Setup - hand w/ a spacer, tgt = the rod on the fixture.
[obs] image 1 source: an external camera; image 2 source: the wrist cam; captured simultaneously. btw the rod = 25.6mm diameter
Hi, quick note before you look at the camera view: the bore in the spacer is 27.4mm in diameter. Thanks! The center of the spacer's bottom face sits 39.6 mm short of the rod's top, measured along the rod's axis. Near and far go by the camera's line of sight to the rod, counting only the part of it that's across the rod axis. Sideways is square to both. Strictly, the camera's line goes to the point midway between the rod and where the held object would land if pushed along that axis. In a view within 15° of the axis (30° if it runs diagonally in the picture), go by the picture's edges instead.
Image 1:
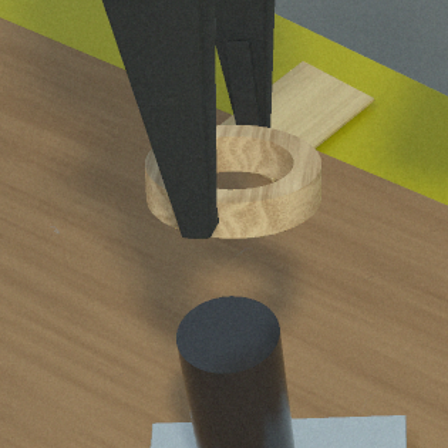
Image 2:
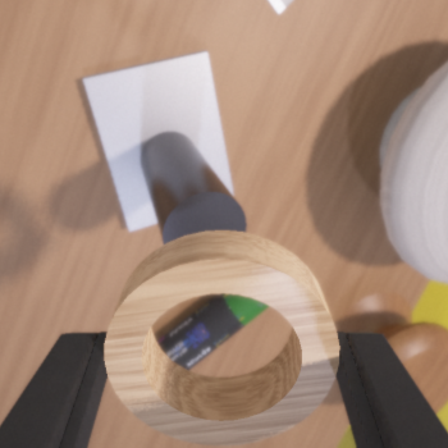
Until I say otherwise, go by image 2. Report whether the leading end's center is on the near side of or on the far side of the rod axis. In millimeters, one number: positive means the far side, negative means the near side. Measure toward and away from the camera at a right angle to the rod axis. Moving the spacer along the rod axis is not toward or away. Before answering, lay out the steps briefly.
Image 2: leading end at (221,321), rod at (205,231)
Image 1: leading end at (234,198), rod at (228,334)
Let g be the gap along the axis, d the offset away from image 2's camera, and s the offset to the right in image 2
s ≈ -5.3 mm
In image 2 it looks 16.5 mm out along the axis: 0.55 g + 0.83 d + 0.03 s = 16.5
In image 1 it looks 30.7 mm out along the axis: 0.68 g - 0.74 s = 30.7
Solving: g = 39.4 mm, d = -6.0 mm
Answer: -6.0

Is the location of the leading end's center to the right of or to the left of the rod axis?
left

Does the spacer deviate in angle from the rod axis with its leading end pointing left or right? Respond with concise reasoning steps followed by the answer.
Leading end at (221,321)
10 mm back along its center line: (221,365)
If it were straight, that would be at (239,363)
The difference has a component of 16.2 px left
At about 6.06 px/mm, that's 16.2 / 6.06 = 2.7 mm
Its tail end leans asin(2.7 / 10) = 16° that way, so its leading end points right
Answer: right

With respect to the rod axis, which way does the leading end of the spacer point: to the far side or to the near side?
far side

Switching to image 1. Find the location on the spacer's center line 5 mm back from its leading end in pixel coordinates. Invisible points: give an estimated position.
(233,178)

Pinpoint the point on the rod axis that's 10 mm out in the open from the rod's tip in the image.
(223,306)

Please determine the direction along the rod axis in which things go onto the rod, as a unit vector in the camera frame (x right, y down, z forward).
[0.03, 0.65, 0.76]

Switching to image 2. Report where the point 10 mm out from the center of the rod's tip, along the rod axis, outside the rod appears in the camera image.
(215,250)

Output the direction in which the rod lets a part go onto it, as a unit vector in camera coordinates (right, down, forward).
[-0.29, -0.30, 0.91]

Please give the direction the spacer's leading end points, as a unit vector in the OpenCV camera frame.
[0.00, -0.30, 0.96]

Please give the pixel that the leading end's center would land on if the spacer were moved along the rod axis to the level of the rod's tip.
(181,222)

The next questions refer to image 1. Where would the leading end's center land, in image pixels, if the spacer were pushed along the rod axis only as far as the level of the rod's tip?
(251,314)

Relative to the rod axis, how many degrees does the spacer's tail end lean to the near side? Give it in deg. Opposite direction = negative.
-16

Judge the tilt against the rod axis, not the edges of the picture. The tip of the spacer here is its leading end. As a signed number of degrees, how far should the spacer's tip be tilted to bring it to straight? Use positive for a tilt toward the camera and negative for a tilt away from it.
-16°
